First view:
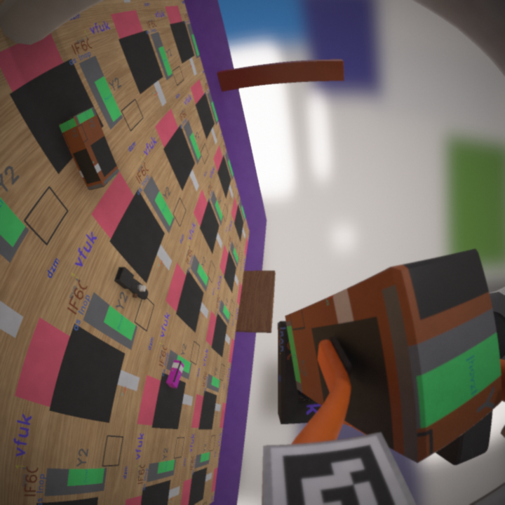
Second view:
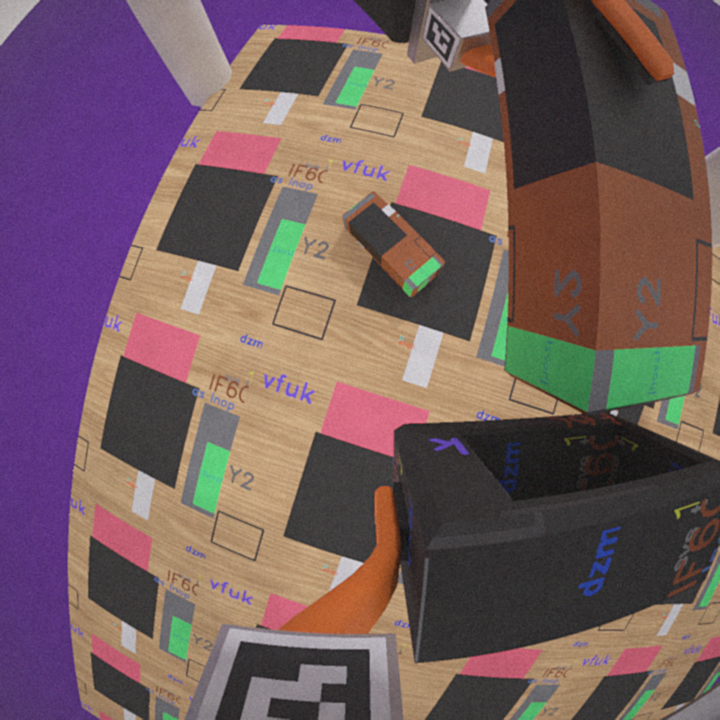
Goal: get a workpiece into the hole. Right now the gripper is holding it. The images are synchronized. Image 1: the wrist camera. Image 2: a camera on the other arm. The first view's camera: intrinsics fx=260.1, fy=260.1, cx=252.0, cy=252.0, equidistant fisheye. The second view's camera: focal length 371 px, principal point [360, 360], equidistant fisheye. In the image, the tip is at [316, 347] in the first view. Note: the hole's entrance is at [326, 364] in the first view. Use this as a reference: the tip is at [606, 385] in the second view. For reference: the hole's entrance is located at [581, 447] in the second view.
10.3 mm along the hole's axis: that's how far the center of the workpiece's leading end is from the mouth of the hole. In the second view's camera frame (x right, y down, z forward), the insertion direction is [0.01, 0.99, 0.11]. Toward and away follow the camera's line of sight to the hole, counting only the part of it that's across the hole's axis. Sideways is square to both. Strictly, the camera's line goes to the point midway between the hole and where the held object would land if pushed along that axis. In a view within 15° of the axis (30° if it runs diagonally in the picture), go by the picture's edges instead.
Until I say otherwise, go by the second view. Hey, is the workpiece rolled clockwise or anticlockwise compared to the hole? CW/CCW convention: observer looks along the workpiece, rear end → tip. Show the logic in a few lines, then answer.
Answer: Across its tip, its midline runs from [570, 371] to [648, 403]
Matched to the hole, that would run from [576, 371] to [642, 404]
So it's rolled about 9° anticlockwise
Final answer: Anticlockwise
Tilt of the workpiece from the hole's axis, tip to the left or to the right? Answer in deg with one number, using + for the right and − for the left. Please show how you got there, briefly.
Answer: Tip at [606, 385]
50 mm back along its center line: [610, 154]
If it were straight, that would be at [596, 161]
The difference has a component of 14.1 px to the right
At about 4.25 px/mm, that's 14.1 / 4.25 = 3.3 mm
Its rear end leans asin(3.3 / 50) = 4° that way, so its tip points to the left
Final answer: -4
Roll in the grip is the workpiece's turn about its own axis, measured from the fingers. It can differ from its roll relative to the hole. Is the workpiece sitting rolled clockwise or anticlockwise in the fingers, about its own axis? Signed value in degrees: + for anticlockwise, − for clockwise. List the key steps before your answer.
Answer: Across its tip, its midline runs from [570, 371] to [648, 403]
Square in the fingers, that would run from [576, 371] to [642, 404]
So it's rolled about 9° anticlockwise
Final answer: 9
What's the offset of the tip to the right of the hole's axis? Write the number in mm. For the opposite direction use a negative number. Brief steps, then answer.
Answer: Tip at [606, 385], hole at [581, 447]
Gap along the axis ≈ 10.3 mm
Pushed straight in, it lands at [601, 431]
Its miss has a component of 16.8 px to the right
Scale that way ≈ 4.5 px/mm
Offset = 16.8 / 4.5 = 3.7 mm
Final answer: 3.7
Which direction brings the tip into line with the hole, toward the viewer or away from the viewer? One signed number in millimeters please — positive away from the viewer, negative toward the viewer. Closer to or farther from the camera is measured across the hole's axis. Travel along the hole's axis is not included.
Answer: -12.8
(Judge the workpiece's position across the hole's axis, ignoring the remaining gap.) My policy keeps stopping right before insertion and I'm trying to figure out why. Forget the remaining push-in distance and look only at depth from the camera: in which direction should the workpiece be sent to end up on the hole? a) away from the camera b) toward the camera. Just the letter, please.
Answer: b
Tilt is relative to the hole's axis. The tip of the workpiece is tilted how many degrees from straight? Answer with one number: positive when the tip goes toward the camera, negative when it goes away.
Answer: -5°
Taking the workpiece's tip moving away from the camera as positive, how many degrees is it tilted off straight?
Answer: 5°
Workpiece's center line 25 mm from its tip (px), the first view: [335, 348]
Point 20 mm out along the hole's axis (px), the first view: [337, 367]
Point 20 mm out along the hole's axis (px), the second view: [590, 343]
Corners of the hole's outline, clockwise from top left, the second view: [460, 430], [615, 418], [706, 459], [516, 497]
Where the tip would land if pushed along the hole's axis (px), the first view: [312, 346]
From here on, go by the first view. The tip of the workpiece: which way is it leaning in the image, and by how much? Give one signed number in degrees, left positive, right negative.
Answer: 6°
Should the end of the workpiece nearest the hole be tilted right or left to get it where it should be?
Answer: right
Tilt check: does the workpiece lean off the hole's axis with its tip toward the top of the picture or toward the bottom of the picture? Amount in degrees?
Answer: 0°
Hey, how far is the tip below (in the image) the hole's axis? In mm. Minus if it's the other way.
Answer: -10.6
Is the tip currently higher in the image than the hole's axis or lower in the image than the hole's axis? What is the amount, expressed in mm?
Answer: 10.6 mm higher
